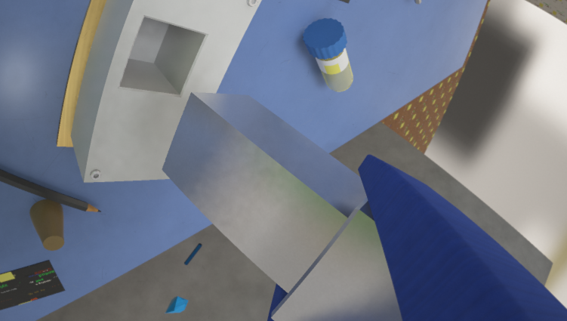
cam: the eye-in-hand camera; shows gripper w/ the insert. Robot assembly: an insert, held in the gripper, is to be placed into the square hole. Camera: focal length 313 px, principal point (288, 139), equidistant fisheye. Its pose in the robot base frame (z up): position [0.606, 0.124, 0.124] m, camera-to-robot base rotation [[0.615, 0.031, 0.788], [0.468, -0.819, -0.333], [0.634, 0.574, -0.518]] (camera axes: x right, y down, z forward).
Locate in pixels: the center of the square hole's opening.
(163, 59)
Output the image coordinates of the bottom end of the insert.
(204, 128)
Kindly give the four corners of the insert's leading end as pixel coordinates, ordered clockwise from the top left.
(190, 93), (243, 96), (215, 155), (163, 164)
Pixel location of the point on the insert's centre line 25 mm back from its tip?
(251, 169)
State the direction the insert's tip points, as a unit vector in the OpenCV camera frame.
[-0.75, -0.56, 0.35]
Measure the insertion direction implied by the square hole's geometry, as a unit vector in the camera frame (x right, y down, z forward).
[-0.63, -0.57, 0.52]
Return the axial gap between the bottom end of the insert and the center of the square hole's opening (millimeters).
36.9
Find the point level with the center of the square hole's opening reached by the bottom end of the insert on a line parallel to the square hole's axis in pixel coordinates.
(167, 83)
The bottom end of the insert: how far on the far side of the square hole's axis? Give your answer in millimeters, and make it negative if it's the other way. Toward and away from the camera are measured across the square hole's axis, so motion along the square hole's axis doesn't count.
11.3
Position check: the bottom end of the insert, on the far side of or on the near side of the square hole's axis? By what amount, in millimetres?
11.3 mm to the far side
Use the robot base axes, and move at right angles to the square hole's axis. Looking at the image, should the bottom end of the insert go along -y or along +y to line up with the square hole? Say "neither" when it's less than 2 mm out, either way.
+y
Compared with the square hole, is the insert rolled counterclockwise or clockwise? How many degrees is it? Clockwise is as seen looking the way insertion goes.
0°
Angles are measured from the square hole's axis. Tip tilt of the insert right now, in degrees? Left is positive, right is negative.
+6°
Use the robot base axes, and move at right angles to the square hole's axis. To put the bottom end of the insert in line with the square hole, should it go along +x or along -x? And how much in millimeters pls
6.5 mm -x
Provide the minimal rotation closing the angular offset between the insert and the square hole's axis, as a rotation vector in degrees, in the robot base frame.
[0, -11, 0]
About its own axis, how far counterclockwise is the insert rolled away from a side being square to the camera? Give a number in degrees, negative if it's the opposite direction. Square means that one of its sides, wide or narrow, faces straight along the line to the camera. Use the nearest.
30
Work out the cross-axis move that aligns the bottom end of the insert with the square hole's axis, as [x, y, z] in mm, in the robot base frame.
[-6.5, 10.7, 0.0]
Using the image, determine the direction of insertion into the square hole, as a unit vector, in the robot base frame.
[0.00, 0.00, -1.00]
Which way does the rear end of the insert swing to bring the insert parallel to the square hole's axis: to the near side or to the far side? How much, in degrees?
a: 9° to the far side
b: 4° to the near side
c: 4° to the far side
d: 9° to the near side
d
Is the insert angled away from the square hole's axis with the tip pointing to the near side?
Yes
